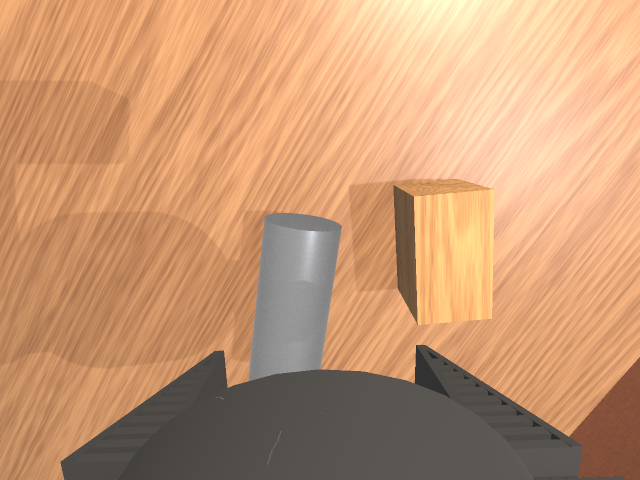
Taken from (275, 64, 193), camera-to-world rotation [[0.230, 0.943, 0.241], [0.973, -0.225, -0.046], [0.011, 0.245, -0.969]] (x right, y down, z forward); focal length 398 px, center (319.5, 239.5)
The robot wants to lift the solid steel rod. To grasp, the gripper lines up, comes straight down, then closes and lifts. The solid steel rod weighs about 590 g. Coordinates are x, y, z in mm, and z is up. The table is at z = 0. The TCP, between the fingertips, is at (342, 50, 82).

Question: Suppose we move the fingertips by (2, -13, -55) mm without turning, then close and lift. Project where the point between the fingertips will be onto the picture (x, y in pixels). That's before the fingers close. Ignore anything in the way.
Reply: (290, 309)

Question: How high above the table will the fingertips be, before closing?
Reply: 28 mm

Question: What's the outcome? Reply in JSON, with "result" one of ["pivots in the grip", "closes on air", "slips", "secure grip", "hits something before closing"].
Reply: {"result": "slips"}
